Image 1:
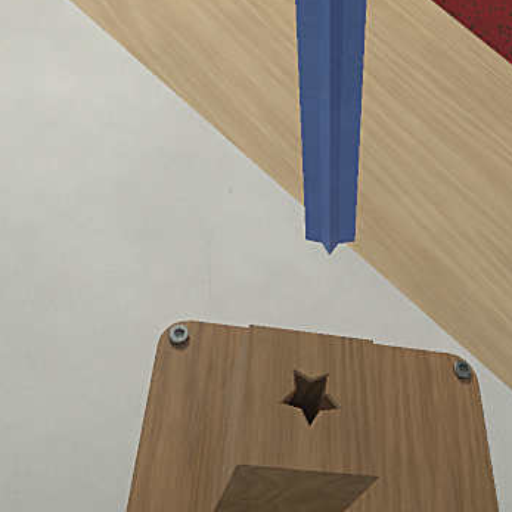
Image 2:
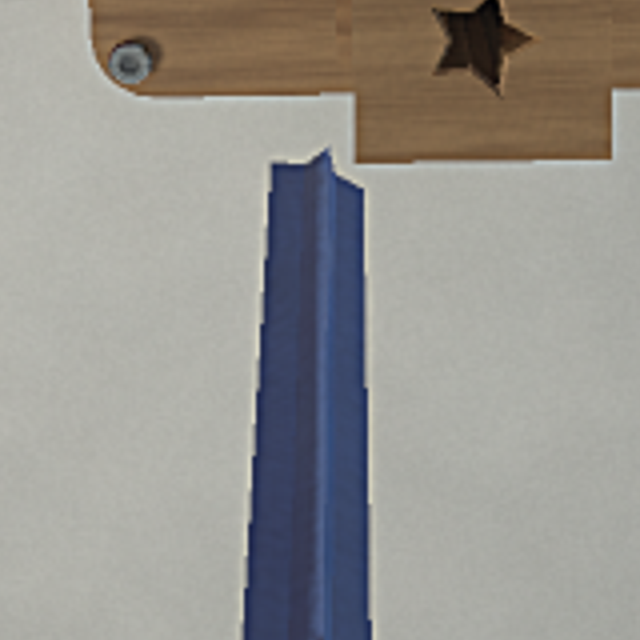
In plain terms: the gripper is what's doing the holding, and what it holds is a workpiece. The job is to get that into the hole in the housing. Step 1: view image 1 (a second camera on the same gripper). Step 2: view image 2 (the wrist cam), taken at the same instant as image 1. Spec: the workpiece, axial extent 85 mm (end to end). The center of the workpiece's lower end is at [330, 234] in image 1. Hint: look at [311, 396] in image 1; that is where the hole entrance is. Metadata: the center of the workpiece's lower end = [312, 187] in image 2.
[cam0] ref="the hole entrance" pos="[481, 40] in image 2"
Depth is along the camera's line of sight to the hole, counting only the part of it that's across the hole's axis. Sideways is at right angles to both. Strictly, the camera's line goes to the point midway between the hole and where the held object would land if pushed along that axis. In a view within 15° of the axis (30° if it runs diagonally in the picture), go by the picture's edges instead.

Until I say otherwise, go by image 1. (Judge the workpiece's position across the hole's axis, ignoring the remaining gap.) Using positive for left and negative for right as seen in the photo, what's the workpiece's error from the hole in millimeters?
+9.9 mm
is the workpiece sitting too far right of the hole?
no
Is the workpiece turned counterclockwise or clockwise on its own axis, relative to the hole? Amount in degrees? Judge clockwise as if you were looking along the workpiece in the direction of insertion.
Clockwise, 2.7°
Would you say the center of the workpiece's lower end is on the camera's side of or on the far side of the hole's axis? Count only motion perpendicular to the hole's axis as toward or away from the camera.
Far side
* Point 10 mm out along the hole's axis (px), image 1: [325, 373]
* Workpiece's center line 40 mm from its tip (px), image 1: [331, 39]
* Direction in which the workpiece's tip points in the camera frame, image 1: [0.00, 0.68, 0.73]
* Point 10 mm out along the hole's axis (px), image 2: [489, 73]
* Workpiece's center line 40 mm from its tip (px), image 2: [302, 583]
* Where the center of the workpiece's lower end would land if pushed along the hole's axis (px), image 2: [317, 80]
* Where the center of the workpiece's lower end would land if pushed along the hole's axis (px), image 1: [294, 313]
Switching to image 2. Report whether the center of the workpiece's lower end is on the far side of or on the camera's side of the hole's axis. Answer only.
Far side
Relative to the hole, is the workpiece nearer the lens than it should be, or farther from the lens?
Farther
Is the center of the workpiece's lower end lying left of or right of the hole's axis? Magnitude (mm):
Left, 16.3 mm
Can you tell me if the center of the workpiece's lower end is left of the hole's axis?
Yes
